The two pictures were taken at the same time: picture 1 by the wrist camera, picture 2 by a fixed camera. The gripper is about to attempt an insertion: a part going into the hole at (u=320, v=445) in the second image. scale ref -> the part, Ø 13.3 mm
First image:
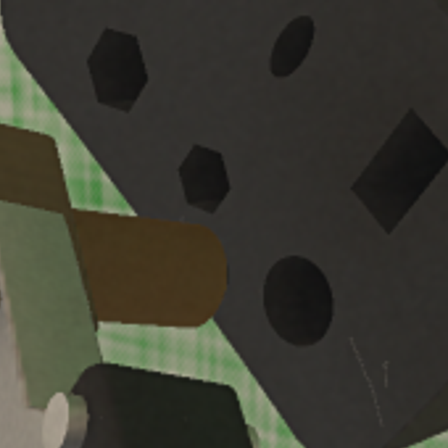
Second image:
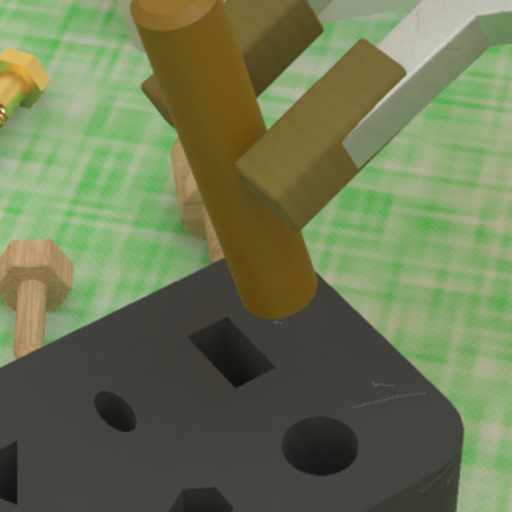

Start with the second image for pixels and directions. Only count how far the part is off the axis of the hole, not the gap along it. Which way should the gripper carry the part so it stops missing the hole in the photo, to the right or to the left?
It should carry it to the right.
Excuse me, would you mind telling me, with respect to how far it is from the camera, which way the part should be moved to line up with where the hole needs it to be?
Nearer the camera
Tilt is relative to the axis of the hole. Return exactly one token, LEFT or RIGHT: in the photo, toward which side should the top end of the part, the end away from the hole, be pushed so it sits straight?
RIGHT
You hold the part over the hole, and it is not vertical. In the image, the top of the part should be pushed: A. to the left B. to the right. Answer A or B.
B
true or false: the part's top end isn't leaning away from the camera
true
